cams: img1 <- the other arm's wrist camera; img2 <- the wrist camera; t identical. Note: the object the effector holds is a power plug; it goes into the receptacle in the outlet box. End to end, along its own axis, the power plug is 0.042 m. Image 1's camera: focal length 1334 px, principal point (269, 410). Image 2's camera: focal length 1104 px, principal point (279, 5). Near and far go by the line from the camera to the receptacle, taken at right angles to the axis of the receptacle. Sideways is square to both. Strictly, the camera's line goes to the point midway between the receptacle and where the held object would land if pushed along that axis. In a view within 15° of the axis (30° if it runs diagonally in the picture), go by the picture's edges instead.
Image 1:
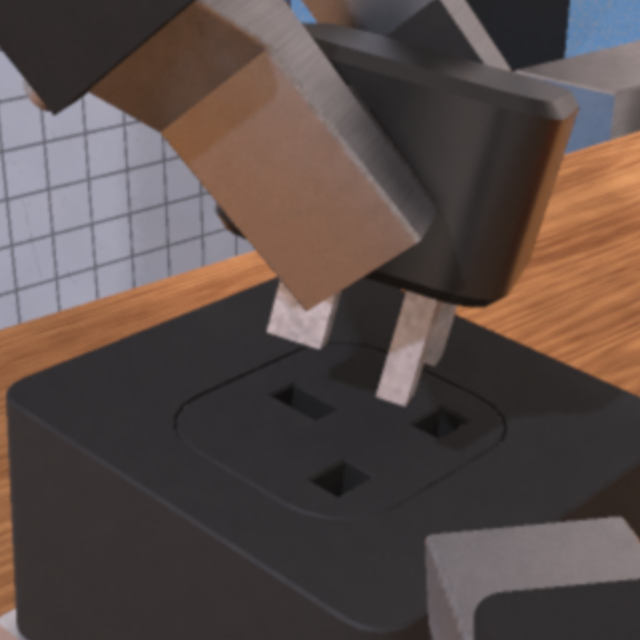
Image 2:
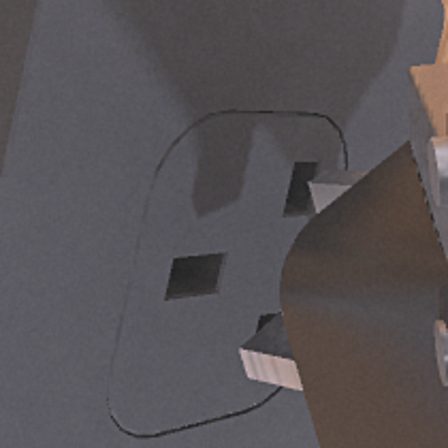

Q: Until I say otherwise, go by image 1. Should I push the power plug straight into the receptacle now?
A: No. Tilt the power plug's back end 9.2° to the left and 11.9° nearer to the camera, pivoting on its leading end. Turn it 25.0° clockwise, as seen from its back end. Move the power plug 1.0 mm further from the camera. Then guide it straight in.
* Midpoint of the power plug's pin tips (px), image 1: (346, 357)
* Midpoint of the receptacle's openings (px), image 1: (342, 421)
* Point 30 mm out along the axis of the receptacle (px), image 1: (362, 231)
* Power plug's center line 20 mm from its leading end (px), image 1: (384, 221)
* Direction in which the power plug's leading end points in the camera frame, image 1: [-0.24, 0.91, 0.34]
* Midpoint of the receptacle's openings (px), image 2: (237, 270)
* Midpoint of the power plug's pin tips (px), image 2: (298, 310)
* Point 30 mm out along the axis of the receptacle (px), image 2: (418, 367)
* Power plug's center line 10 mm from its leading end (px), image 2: (361, 321)
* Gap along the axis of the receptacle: 11.1 mm
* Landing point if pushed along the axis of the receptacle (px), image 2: (237, 277)
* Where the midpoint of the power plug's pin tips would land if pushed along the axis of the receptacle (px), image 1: (338, 424)

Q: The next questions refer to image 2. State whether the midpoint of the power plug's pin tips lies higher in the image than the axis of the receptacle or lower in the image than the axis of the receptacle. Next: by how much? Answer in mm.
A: 0.9 mm lower

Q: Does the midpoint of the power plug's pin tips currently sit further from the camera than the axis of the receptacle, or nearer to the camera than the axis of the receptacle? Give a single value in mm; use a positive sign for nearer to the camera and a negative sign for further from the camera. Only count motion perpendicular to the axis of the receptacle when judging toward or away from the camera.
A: -0.6
